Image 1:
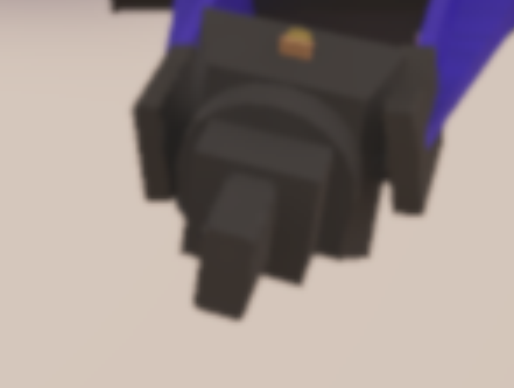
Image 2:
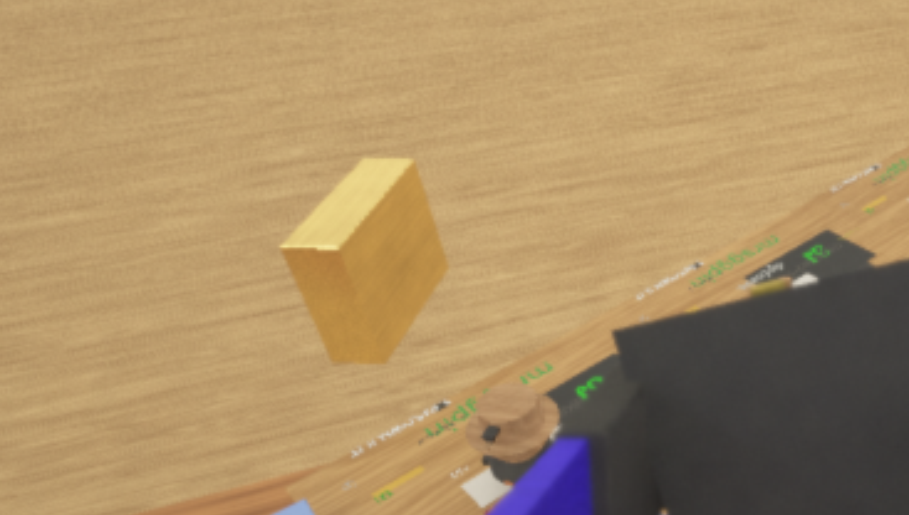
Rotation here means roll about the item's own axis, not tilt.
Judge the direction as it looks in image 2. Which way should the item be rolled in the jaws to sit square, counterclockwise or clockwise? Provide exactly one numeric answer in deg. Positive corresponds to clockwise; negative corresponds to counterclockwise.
14
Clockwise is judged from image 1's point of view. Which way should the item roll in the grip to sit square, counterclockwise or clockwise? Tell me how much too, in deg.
14° counterclockwise
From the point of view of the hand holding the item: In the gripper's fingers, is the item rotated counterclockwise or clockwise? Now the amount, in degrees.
14° counterclockwise
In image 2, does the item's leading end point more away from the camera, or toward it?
away
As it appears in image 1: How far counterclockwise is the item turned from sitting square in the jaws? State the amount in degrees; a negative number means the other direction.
-14
